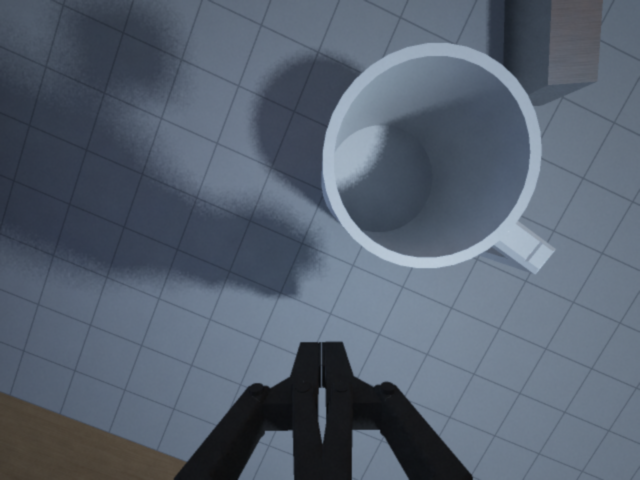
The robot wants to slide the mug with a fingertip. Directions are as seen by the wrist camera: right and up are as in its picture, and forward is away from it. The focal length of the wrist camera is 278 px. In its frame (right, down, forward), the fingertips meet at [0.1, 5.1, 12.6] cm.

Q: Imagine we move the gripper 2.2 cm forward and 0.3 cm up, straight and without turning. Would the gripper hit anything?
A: No

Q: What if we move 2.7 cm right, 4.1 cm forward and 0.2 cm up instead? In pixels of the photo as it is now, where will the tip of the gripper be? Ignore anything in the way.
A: [365, 321]

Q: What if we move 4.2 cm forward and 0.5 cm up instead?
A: [321, 315]

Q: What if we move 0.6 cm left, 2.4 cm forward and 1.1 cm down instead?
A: [310, 354]

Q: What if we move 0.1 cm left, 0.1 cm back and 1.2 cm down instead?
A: [319, 380]

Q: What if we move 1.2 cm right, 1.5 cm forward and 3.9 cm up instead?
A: [344, 262]

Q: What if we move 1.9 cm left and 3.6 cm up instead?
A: [280, 272]

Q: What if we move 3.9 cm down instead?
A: [321, 436]
